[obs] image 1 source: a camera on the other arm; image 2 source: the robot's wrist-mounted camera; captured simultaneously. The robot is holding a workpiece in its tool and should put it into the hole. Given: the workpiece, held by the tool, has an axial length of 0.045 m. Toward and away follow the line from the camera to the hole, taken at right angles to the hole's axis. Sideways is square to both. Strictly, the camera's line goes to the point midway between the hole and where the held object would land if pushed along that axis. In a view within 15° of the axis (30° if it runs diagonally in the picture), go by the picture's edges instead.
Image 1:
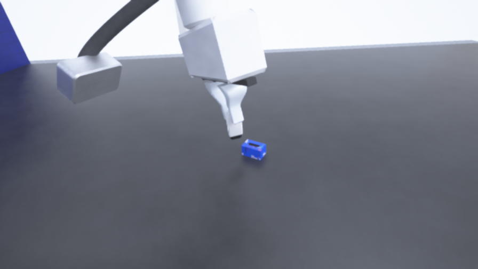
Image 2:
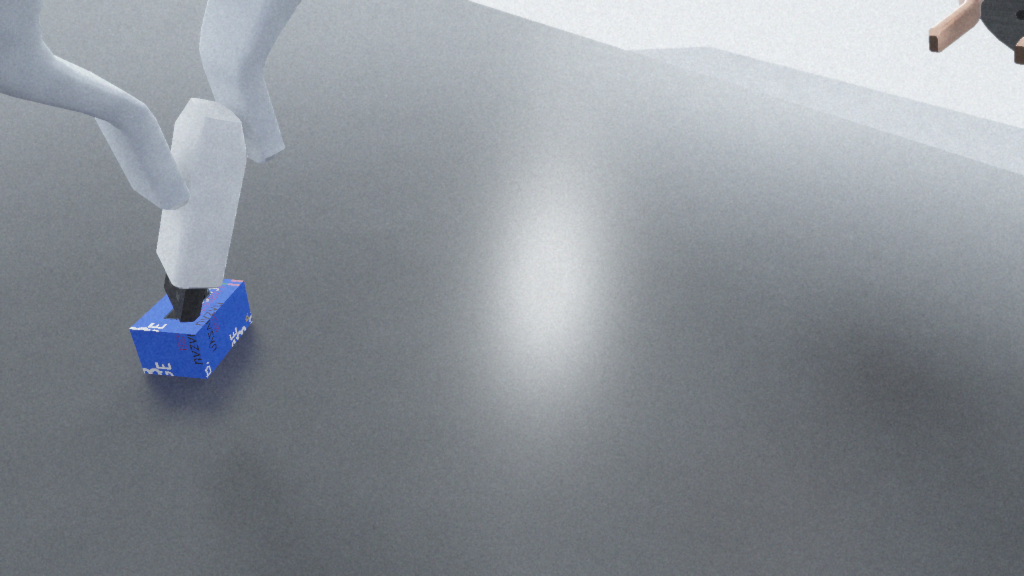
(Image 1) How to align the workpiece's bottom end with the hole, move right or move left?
right
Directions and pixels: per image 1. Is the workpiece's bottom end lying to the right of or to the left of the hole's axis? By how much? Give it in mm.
left, 21.2 mm
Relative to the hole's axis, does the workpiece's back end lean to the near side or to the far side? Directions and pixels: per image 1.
near side
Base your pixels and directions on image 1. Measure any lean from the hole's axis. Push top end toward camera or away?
away
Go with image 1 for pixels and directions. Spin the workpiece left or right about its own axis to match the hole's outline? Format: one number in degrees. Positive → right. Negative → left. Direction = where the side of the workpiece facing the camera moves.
-43
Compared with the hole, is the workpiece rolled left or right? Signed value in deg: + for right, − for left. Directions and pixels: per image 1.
43
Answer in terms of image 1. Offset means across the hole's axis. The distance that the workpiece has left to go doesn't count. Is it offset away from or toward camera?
Toward
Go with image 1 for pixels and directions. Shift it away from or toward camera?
Away
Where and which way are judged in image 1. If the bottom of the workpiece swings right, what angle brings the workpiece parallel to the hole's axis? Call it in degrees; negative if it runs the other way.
-2
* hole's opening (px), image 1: [253, 145]
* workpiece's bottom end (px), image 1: [236, 137]
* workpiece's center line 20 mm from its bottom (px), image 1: [234, 126]
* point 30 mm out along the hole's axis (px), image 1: [253, 123]
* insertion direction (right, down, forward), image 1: [0.04, 0.85, 0.52]
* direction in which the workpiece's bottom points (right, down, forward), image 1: [0.08, 0.64, 0.77]
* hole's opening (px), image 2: [190, 303]
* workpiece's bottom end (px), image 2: [182, 304]
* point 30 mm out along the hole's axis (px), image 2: [161, 194]
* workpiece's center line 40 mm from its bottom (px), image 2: [211, 133]
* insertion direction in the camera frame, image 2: [-0.05, 0.85, 0.52]
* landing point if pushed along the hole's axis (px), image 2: [194, 348]
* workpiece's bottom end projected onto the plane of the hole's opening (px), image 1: [236, 145]
